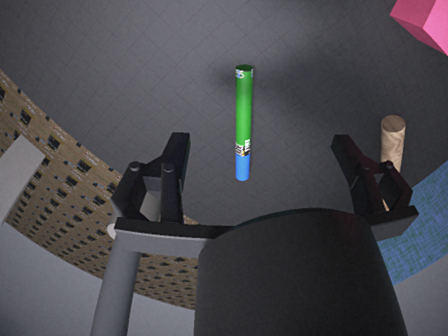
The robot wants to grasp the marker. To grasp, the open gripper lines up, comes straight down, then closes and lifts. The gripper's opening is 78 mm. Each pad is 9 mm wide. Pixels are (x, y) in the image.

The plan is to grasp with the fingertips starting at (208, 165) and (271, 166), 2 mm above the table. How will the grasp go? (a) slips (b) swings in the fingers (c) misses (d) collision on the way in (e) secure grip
e
